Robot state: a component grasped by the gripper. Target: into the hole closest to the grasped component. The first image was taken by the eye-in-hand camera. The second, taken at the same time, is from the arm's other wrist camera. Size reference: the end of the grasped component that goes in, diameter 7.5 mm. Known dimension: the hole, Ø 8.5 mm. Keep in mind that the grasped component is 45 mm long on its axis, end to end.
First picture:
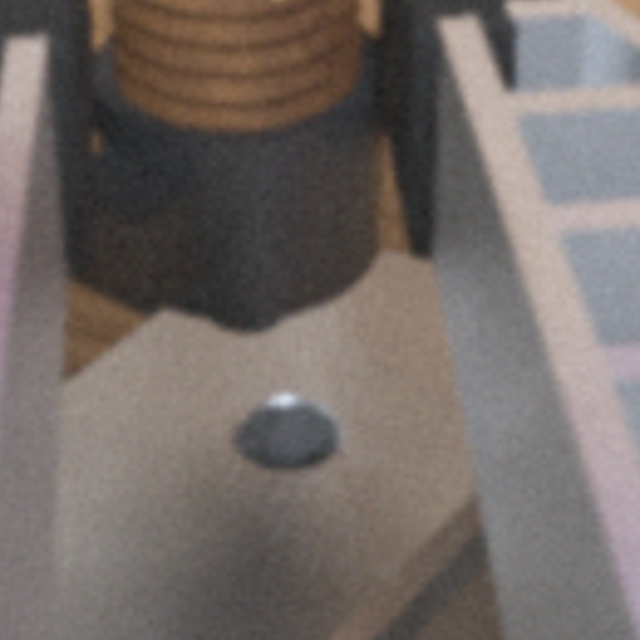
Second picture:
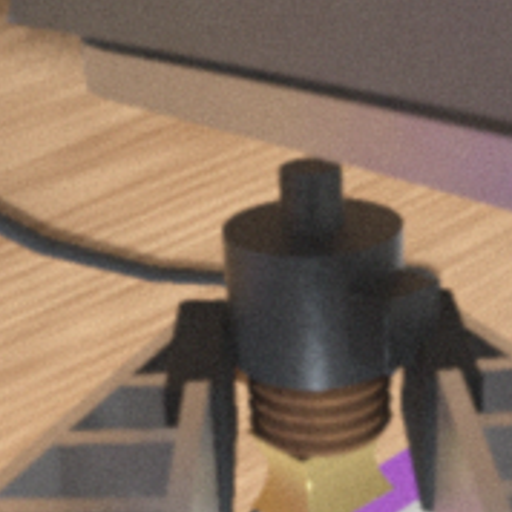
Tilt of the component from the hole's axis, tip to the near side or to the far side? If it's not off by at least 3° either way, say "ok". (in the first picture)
ok
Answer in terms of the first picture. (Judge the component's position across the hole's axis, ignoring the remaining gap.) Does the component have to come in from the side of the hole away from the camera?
Yes
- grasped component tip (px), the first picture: (247, 306)
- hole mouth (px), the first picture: (287, 433)
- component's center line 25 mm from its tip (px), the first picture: (237, 40)
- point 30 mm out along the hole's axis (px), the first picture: (281, 128)
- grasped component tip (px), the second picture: (310, 165)
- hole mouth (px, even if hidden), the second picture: (281, 84)
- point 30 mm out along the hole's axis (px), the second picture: (293, 334)
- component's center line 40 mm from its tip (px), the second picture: (322, 465)
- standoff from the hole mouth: 10.6 mm
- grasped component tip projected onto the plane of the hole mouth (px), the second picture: (306, 75)
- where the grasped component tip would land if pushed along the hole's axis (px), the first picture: (250, 404)
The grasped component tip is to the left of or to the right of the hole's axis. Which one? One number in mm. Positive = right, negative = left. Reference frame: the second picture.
2.8
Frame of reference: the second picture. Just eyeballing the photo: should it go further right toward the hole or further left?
It should go further left.
